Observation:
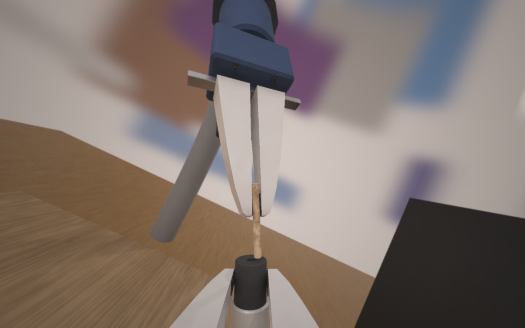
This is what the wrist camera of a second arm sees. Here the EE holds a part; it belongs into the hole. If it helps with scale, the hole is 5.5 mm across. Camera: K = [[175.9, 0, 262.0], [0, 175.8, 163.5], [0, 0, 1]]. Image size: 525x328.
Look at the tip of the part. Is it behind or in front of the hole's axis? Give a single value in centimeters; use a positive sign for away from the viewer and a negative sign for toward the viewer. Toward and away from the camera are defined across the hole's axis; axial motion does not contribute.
-0.15
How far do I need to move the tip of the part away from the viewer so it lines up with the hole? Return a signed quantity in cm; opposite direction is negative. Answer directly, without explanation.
0.15
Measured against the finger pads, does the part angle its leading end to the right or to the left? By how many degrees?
5° right
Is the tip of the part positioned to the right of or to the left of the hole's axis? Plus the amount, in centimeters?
0.41 cm right
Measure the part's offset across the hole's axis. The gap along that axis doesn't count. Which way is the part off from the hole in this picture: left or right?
right
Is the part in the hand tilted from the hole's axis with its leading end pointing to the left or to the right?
right
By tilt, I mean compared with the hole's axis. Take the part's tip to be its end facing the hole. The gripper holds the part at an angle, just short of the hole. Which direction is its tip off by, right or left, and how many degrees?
Right, 3 degrees
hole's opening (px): [251, 259]
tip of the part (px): [257, 257]
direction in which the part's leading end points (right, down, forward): [0.04, 0.99, -0.16]
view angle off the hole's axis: 72°
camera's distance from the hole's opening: 12.5 cm
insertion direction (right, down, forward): [-0.01, 0.98, -0.18]
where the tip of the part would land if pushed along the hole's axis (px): [257, 260]
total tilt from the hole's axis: 3°
